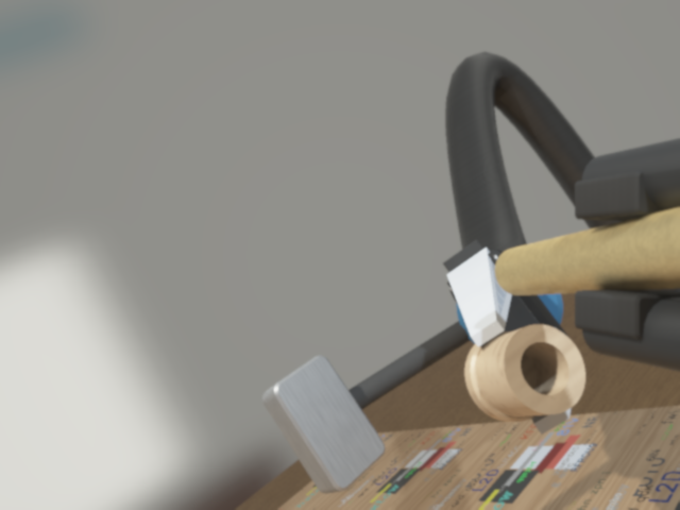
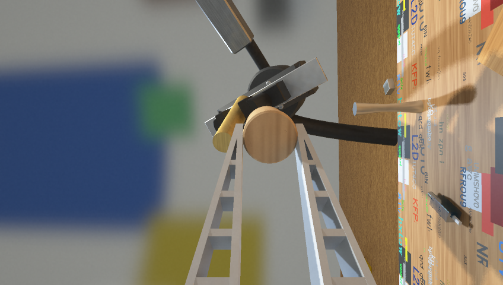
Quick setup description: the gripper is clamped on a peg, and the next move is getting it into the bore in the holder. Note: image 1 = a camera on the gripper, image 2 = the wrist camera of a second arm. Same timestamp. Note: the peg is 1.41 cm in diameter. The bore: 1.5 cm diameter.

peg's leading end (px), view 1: (517, 271)
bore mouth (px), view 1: (545, 368)
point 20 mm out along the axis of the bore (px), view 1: (588, 358)
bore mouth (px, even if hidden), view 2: (266, 127)
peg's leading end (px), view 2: (223, 142)
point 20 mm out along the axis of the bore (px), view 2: (264, 120)
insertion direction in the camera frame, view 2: [0.03, 0.29, -0.96]
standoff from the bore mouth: 3.0 mm
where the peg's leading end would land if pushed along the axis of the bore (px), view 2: (223, 144)
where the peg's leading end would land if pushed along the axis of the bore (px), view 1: (512, 274)
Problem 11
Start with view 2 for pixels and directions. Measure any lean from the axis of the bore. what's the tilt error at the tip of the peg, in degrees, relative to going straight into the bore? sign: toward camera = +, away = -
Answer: -10°
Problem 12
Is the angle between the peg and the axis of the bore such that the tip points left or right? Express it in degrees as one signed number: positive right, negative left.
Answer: -9
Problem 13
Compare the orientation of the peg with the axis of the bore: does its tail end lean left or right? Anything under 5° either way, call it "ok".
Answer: right
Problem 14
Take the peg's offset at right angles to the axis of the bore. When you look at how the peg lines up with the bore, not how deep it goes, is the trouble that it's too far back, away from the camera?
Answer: Yes
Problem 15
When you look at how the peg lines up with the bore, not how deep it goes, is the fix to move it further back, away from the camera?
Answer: No
